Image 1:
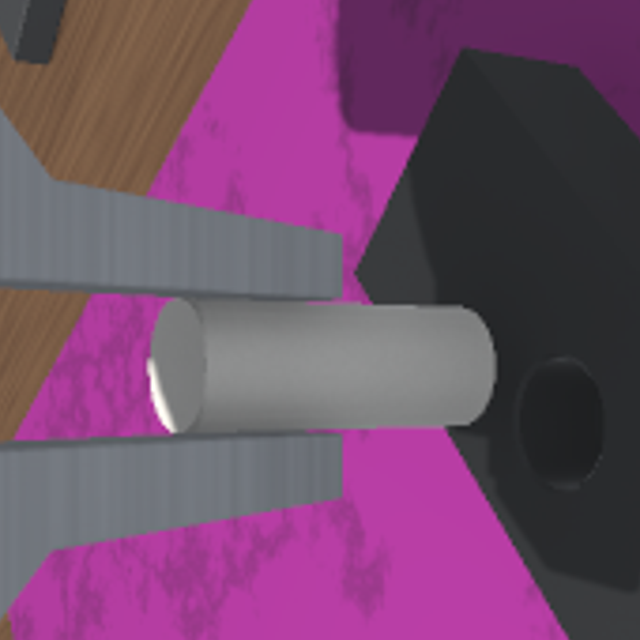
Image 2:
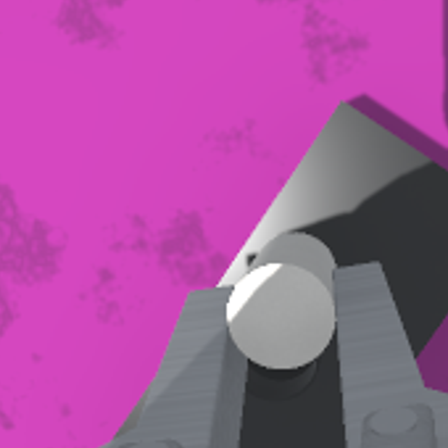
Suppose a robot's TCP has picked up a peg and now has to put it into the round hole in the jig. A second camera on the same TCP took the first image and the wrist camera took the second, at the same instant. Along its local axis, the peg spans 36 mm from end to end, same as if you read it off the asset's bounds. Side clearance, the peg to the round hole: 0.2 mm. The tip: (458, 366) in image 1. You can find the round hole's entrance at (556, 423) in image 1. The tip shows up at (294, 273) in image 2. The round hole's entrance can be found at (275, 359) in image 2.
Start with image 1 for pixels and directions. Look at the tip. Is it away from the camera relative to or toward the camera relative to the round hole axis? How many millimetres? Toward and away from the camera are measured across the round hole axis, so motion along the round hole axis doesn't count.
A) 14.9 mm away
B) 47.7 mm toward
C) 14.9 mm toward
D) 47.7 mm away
A

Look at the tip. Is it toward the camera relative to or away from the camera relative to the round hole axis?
Away
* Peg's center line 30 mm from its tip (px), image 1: (232, 365)
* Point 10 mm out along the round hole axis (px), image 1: (485, 425)
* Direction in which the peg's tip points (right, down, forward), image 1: [0.83, 0.00, 0.56]
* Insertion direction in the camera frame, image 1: [0.83, 0.00, 0.56]
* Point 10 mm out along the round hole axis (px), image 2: (270, 374)
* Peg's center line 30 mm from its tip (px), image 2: (284, 307)
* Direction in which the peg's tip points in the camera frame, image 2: [0.06, 0.03, 1.00]
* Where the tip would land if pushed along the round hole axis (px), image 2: (295, 271)
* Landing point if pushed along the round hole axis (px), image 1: (475, 366)

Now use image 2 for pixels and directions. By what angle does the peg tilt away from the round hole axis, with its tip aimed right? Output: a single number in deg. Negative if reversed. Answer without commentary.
0

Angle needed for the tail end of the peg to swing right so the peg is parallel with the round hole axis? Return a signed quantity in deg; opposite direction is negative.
0
